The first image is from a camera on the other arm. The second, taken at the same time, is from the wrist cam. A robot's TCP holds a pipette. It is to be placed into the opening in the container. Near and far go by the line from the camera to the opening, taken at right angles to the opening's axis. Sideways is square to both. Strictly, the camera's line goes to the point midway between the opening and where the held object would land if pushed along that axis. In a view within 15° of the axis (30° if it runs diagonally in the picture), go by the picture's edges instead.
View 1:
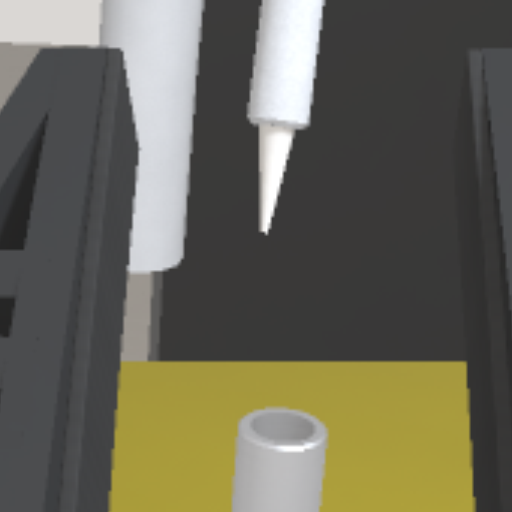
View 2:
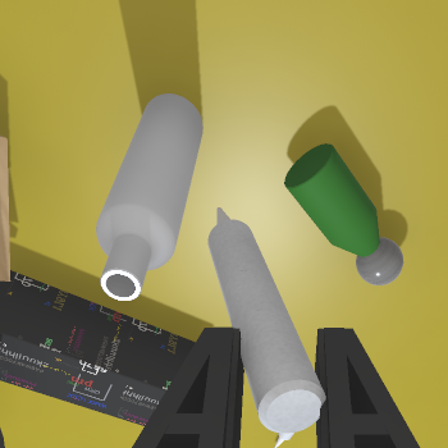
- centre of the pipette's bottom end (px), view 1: [264, 232]
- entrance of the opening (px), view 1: [283, 426]
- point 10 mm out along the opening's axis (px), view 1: [289, 360]
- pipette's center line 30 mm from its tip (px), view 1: [286, 53]
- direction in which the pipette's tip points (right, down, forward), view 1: [-0.12, 0.99, 0.00]
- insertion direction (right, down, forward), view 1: [-0.10, 0.96, 0.28]
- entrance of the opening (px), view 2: [120, 285]
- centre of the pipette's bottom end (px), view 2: [219, 209]
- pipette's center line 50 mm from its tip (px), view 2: [258, 315]
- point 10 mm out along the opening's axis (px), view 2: [113, 307]
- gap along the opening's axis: 12 mm
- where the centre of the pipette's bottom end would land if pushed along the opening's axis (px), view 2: [223, 185]
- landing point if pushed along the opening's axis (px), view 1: [258, 299]

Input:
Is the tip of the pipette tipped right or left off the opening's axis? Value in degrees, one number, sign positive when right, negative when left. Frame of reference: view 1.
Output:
-2

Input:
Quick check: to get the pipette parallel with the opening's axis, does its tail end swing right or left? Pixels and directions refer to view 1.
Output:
left

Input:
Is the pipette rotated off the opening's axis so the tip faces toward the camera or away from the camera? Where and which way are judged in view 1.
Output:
toward

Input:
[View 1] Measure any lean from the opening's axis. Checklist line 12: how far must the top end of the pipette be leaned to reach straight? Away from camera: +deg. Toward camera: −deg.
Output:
-16°

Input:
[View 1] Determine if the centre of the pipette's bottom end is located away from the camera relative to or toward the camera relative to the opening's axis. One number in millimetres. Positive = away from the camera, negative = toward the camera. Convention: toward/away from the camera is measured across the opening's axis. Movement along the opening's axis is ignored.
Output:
47

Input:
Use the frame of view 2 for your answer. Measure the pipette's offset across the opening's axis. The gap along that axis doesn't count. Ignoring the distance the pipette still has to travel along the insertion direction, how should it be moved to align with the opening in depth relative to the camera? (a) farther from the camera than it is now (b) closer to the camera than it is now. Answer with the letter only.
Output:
a

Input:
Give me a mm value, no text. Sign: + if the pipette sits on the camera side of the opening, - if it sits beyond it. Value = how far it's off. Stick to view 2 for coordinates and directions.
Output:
43
